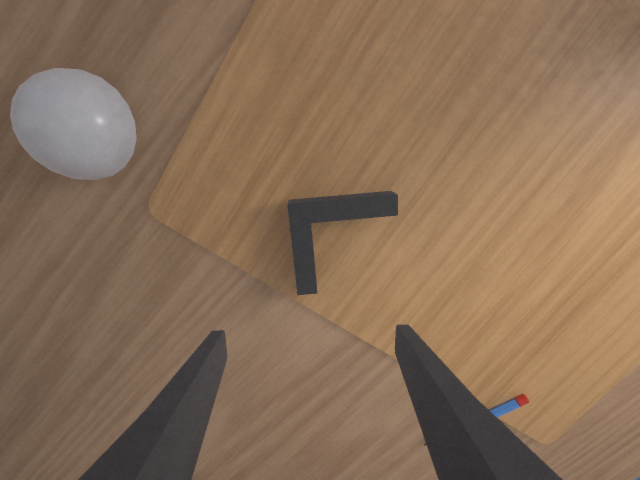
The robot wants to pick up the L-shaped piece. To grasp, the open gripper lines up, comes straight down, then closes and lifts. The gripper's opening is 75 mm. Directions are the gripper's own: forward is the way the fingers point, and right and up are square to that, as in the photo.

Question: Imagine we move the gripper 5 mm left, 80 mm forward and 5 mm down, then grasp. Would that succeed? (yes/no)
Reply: no

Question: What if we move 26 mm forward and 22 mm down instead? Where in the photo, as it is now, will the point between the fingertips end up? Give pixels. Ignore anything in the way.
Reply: [311, 347]

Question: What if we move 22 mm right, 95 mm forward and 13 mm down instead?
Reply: [339, 279]
